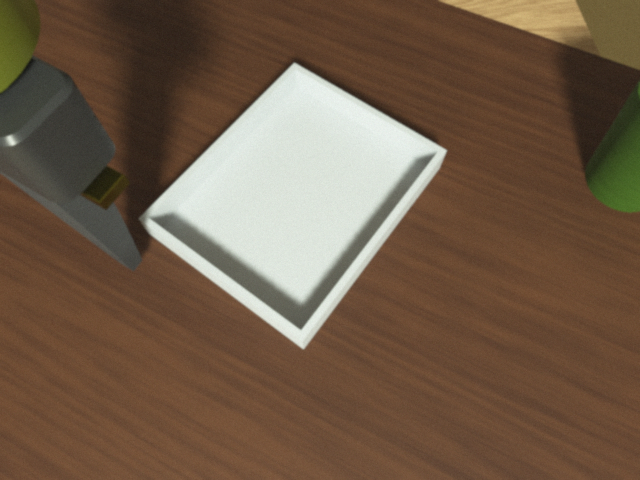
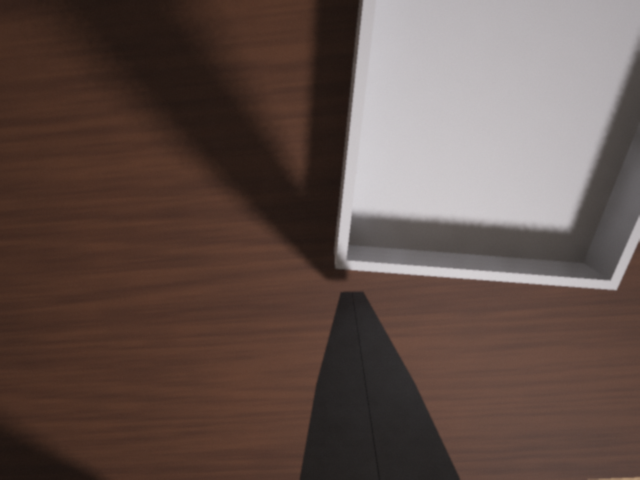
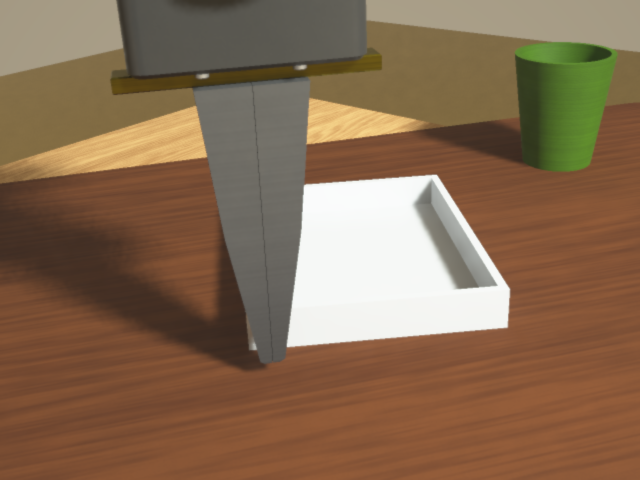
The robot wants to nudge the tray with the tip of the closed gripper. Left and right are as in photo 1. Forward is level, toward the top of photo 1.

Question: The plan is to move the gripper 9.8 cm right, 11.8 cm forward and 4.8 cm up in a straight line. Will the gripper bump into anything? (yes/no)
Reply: yes
